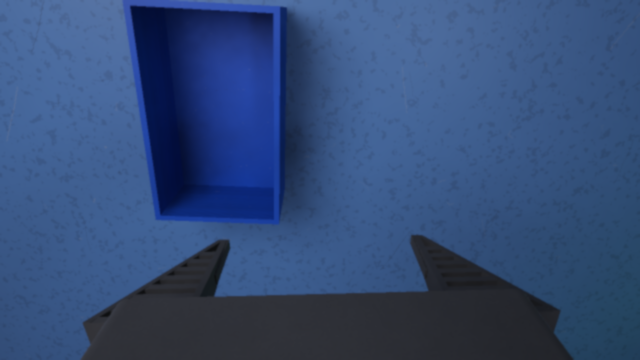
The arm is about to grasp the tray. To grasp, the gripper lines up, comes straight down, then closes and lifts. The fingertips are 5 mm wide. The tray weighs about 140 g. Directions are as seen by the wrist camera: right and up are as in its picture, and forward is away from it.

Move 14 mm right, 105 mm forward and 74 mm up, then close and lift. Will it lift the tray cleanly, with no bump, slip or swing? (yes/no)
no

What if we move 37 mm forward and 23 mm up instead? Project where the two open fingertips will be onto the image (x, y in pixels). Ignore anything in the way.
[245, 190] and [393, 186]

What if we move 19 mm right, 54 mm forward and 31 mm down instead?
[283, 280] and [420, 277]
